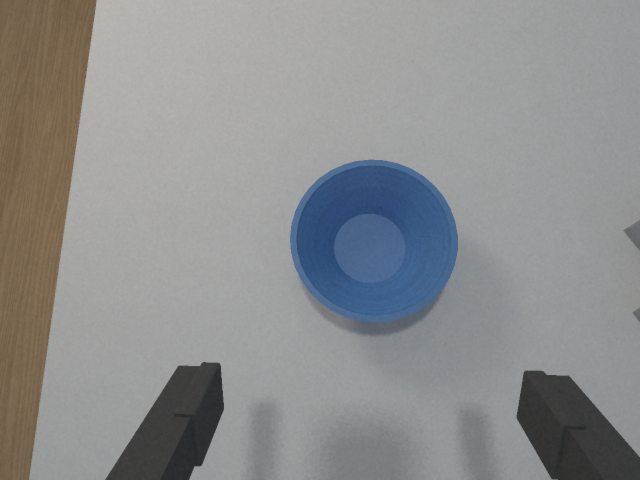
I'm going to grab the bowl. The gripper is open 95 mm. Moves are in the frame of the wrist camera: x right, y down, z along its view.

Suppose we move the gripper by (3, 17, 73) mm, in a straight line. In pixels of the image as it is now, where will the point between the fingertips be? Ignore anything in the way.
(357, 371)

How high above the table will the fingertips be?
34 mm

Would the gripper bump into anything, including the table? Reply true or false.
false

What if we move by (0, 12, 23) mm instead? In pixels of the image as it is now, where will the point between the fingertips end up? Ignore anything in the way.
(361, 400)

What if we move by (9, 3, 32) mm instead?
(382, 368)

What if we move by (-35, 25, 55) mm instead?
(278, 402)
